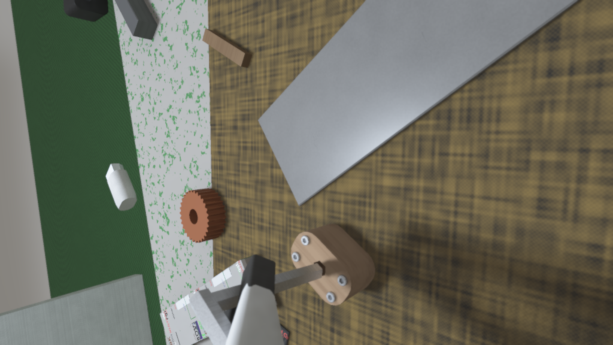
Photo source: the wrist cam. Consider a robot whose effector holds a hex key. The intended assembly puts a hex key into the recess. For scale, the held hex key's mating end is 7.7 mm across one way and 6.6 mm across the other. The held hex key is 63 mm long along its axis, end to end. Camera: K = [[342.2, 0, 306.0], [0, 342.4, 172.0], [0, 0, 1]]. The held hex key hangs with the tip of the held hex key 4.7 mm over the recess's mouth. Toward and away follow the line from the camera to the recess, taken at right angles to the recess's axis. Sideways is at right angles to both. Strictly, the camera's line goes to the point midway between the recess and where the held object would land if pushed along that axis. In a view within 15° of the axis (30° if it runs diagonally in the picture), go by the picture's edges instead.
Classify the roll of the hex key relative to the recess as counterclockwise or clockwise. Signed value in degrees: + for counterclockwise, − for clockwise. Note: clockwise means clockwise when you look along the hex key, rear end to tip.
2
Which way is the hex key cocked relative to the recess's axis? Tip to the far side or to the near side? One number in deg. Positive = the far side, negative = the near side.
5
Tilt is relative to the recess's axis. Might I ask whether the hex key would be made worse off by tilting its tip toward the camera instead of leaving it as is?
No
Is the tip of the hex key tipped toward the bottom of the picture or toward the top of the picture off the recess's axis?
down
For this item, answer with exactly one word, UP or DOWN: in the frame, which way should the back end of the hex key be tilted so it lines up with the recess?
DOWN
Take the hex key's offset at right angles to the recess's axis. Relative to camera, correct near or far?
Far
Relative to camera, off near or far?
Near
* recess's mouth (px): (319, 268)
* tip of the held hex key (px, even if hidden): (316, 271)
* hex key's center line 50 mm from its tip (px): (228, 298)
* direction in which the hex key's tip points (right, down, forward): [0.62, 0.04, 0.78]
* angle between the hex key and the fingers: 48°
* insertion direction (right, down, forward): [0.65, -0.07, 0.76]
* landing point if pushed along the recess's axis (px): (323, 268)
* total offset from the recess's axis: 2.4 mm
